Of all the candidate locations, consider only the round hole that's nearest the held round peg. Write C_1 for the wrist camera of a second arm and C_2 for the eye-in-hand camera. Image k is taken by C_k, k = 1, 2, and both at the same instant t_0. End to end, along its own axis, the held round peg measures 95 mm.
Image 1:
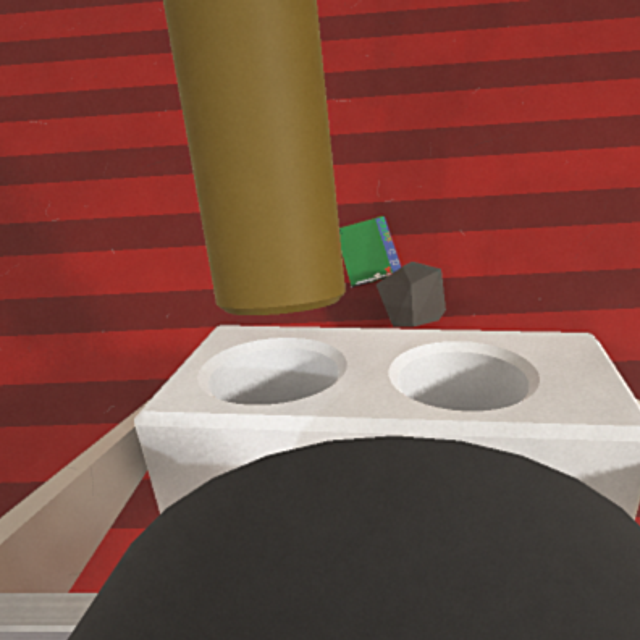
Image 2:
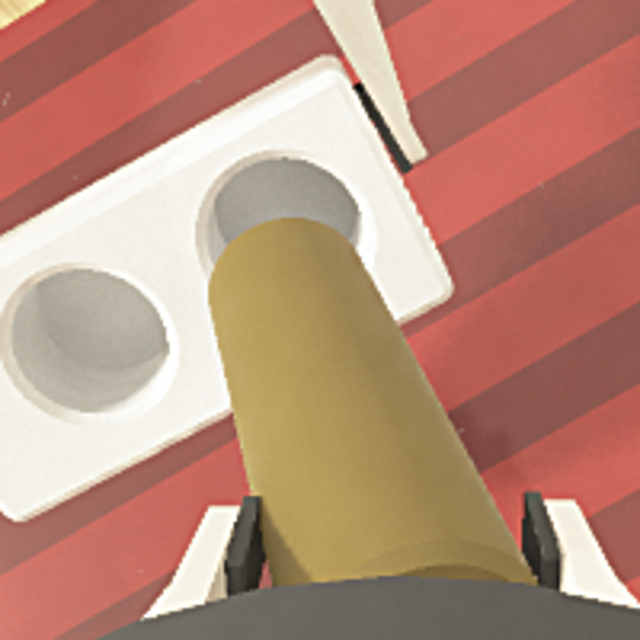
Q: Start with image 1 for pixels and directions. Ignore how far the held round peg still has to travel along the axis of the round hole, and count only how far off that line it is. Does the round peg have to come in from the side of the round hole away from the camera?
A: Yes

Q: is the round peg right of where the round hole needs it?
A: yes

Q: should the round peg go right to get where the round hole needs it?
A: no

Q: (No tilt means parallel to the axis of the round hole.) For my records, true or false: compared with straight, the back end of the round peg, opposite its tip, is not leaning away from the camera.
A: False

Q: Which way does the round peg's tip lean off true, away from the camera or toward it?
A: Toward

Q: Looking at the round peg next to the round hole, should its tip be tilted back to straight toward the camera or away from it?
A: Its tip should be tilted back away from the camera.
